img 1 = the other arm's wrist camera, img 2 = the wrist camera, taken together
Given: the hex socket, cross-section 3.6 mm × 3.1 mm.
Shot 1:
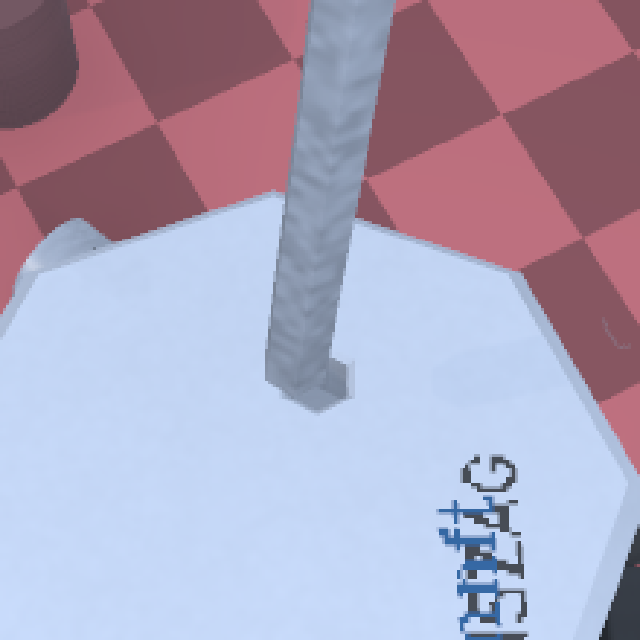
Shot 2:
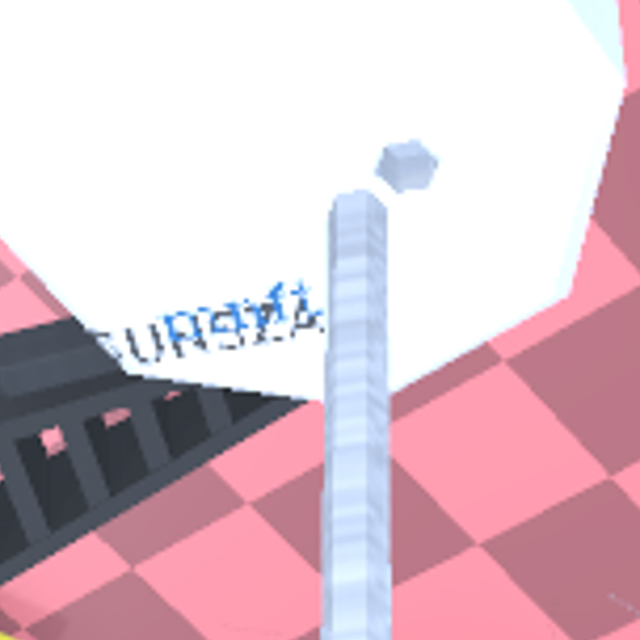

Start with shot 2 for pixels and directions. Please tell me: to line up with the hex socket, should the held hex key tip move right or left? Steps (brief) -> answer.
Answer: Tip at (357, 209), hex socket at (407, 170)
Gap along the axis ≈ 4.8 mm
Pushed straight in, it lands at (358, 159)
Its miss has a component of 48.6 px left
Scale that way ≈ 18.39 px/mm
Offset = 48.6 / 18.39 = 2.6 mm
Answer: right

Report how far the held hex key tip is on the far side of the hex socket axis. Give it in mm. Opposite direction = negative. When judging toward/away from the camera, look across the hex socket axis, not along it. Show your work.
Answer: Shot 2: tip at (357, 209), hex socket at (407, 170)
Shot 1: tip at (294, 369), hex socket at (317, 377)
Let g be the gap along the axis, d the offset away from shot 2's camera, and s the offset to the right in shot 2
s ≈ -2.6 mm
In shot 2 it looks 2.0 mm out along the axis: 0.54 g + 0.84 d + 0.01 s = 2.0
In shot 1 it looks -1.1 mm across the axis (right is positive): 0.98 d + 0.19 s = -1.1
Solving: g = 4.7 mm, d = -0.6 mm
Answer: -0.6

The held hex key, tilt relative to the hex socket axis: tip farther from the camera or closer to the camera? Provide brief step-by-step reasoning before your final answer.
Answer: If it were straight, the held hex key would be seen about 34° from end-on
It's seen about 38° from end-on
Its rear end leans 38 - 34 = 4° farther from the camera, so its tip points closer to the camera
Answer: closer

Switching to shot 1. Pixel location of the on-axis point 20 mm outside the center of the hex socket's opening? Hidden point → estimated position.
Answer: (327, 128)

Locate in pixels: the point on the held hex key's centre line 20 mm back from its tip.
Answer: (336, 101)

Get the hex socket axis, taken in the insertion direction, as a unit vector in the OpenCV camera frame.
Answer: [0.00, 0.52, 0.85]

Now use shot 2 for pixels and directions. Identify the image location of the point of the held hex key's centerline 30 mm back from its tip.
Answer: (355, 616)

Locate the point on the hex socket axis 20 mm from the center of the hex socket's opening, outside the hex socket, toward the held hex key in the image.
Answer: (406, 394)

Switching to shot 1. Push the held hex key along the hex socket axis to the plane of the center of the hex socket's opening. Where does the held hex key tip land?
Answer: (293, 419)

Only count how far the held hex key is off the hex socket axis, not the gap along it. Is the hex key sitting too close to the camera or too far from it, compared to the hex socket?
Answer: Too close

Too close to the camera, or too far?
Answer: Too close.
